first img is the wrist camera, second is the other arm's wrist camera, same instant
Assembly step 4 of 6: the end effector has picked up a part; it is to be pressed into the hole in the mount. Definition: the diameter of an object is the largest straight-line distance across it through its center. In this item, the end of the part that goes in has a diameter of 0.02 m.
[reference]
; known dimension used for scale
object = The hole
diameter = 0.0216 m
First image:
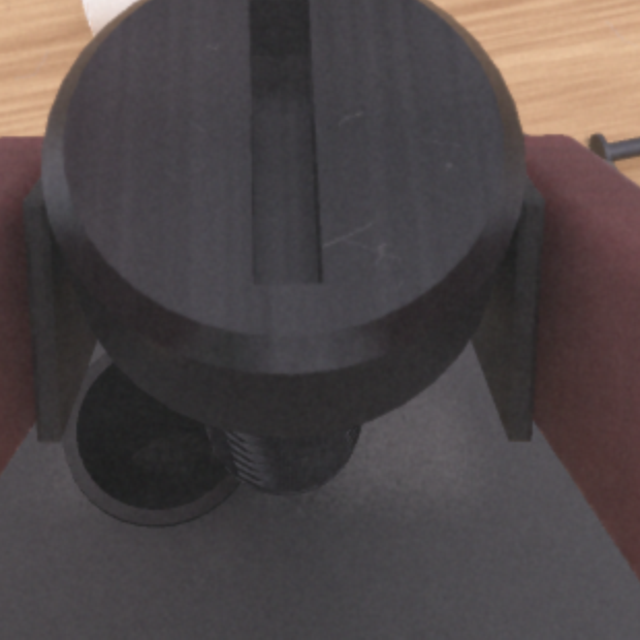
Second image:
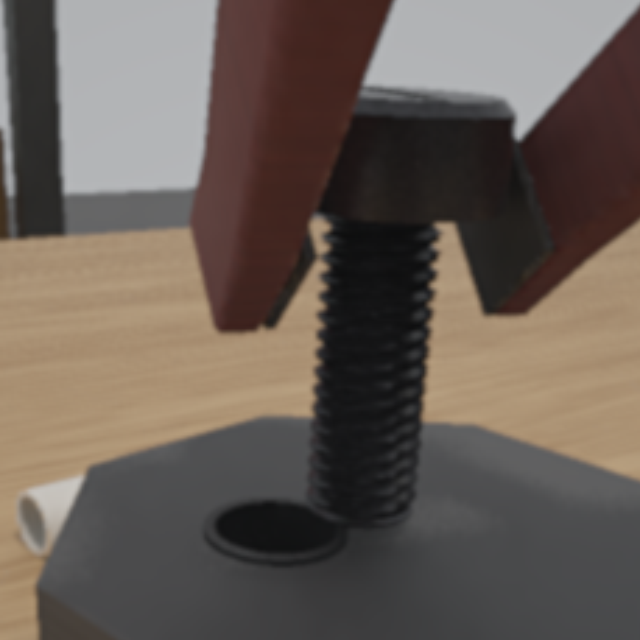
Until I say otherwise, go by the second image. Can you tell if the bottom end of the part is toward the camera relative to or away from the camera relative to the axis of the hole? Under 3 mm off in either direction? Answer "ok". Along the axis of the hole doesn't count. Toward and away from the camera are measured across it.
away

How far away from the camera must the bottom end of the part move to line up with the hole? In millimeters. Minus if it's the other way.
-6.7

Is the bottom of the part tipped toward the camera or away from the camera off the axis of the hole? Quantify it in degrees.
0 degrees
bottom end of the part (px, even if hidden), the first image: (284, 421)
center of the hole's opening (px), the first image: (160, 424)
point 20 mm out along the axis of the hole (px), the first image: (144, 368)
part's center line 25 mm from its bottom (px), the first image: (284, 346)
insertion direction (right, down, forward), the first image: [0.01, 0.52, 0.85]
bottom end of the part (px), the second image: (359, 506)
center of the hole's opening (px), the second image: (276, 526)
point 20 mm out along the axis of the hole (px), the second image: (281, 417)
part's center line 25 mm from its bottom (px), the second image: (370, 372)
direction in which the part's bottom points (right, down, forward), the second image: [-0.05, 0.91, 0.40]
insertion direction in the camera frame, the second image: [-0.05, 0.91, 0.40]
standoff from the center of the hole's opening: 1.7 mm
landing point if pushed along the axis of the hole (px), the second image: (358, 515)
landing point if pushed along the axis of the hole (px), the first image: (284, 425)
